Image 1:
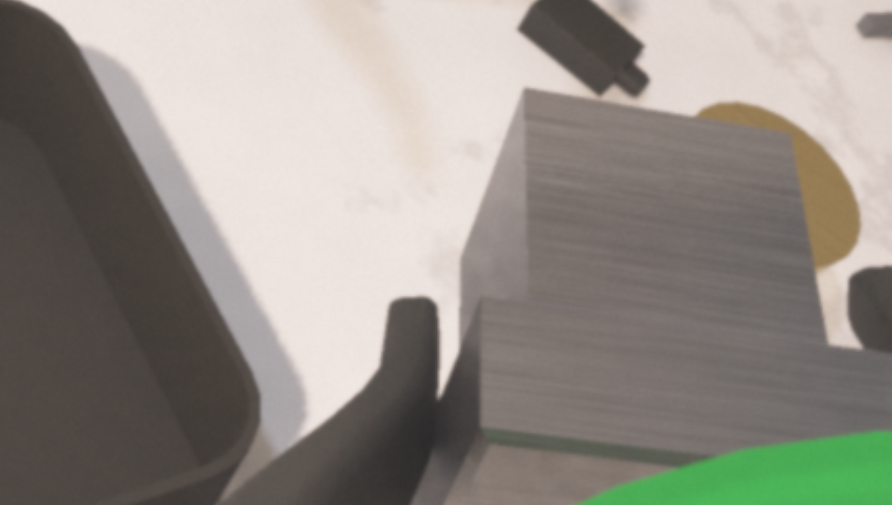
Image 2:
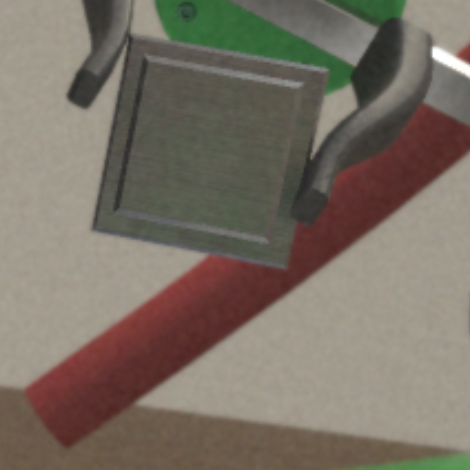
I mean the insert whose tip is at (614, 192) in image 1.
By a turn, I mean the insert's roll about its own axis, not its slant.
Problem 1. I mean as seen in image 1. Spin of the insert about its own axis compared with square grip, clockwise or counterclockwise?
clockwise
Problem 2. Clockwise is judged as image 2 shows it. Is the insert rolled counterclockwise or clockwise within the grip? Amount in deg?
counterclockwise, 17°
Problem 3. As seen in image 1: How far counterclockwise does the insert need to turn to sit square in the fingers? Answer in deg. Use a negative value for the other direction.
17
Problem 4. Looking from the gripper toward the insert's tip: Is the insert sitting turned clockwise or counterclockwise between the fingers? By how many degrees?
clockwise, 17°
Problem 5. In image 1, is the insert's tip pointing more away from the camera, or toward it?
away
